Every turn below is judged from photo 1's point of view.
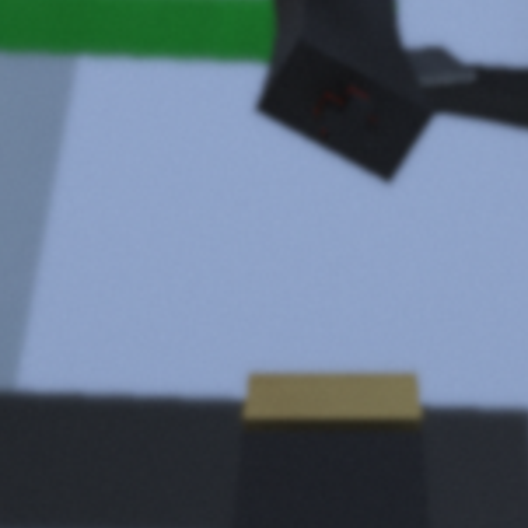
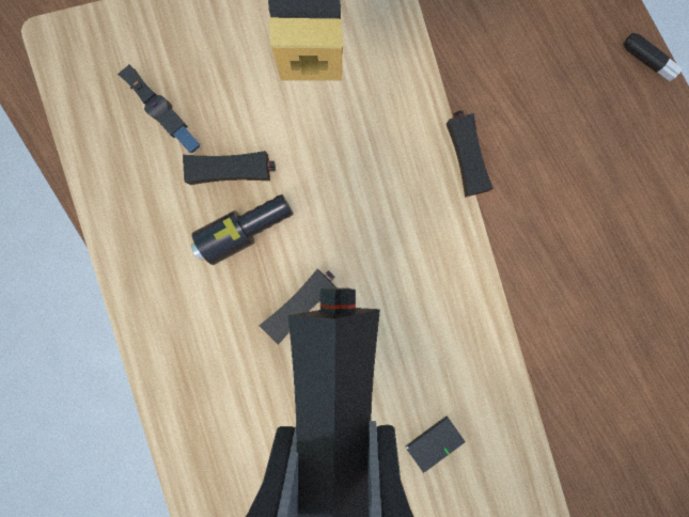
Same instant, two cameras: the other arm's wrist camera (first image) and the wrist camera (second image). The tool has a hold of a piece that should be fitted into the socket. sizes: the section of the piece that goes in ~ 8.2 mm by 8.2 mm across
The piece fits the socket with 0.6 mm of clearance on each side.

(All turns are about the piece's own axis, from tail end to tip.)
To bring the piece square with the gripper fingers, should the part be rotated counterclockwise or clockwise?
counterclockwise
